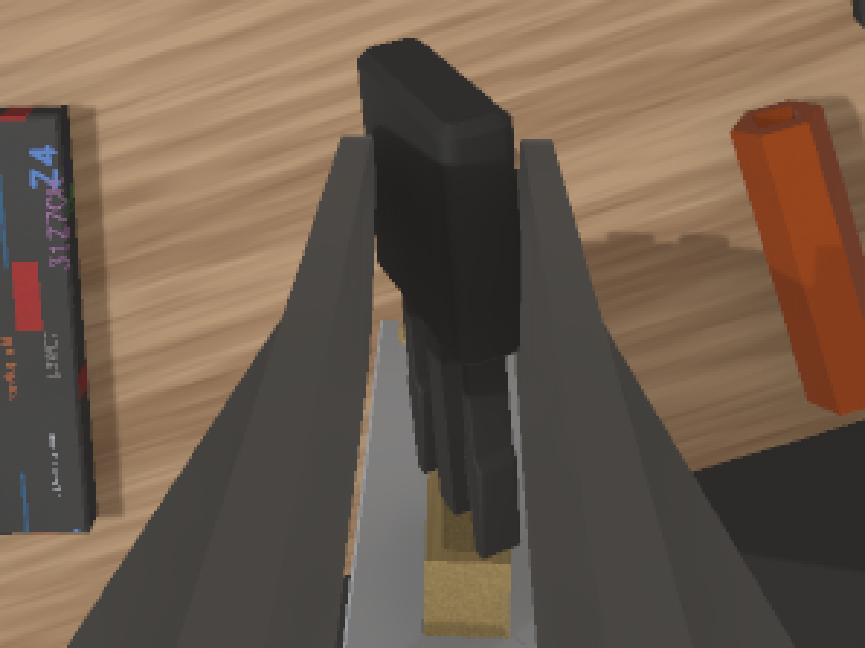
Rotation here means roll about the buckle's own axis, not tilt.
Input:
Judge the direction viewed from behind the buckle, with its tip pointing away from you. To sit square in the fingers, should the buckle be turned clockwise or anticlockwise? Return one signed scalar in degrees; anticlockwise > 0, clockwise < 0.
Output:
-25
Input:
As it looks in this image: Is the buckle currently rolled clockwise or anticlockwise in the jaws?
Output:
Anticlockwise
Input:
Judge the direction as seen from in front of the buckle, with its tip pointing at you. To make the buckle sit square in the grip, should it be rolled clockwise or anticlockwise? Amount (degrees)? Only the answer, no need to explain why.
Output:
Anticlockwise, 25°
